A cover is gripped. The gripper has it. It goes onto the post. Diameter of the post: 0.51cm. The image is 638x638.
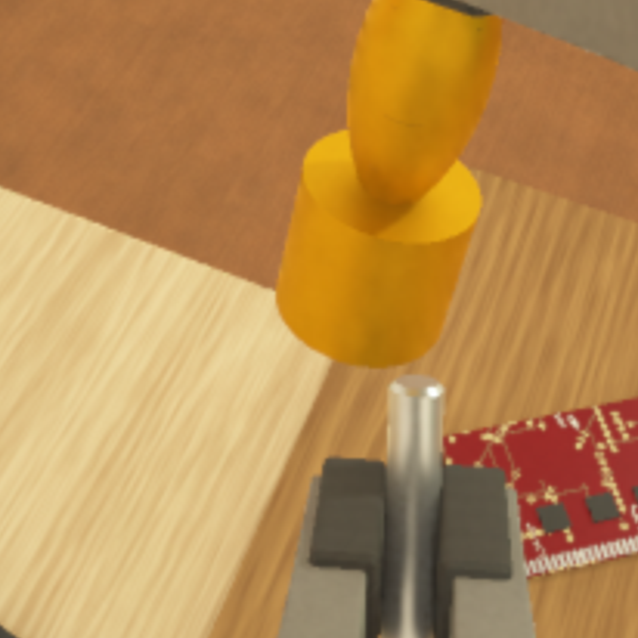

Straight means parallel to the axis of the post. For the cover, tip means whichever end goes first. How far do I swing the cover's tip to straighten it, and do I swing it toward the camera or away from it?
26°, toward the camera
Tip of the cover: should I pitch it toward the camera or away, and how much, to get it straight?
Toward, 26°
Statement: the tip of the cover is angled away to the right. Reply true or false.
false
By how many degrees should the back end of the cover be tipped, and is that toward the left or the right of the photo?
10°, toward the left.
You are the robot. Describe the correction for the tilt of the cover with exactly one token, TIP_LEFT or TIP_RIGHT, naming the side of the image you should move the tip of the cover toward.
TIP_RIGHT
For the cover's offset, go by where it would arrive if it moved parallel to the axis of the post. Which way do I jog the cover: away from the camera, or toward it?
away
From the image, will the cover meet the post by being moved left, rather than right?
No
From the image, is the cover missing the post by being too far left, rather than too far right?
Yes
